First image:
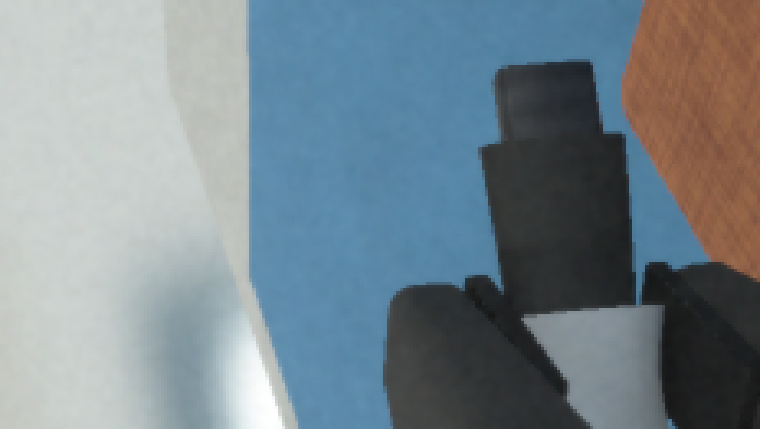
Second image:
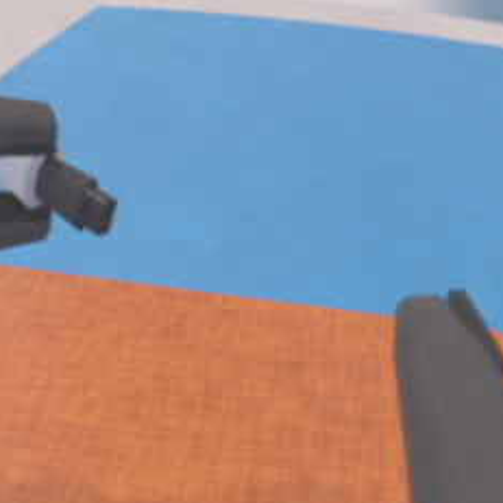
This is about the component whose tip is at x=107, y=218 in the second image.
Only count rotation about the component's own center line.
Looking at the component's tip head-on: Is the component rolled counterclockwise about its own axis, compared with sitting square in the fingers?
no
